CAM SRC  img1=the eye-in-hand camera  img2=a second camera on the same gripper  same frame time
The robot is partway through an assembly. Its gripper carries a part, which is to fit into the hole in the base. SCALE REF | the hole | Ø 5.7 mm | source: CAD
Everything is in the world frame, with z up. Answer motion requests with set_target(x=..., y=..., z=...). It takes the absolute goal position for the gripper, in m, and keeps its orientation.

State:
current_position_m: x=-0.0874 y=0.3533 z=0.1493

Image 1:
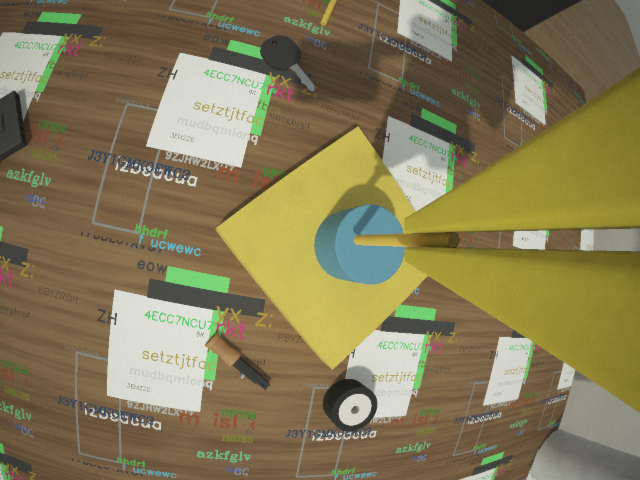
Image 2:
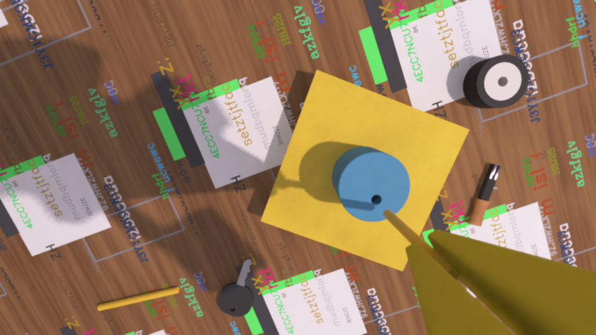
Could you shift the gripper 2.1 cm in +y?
set_target(x=-0.0874, y=0.3743, z=0.1493)
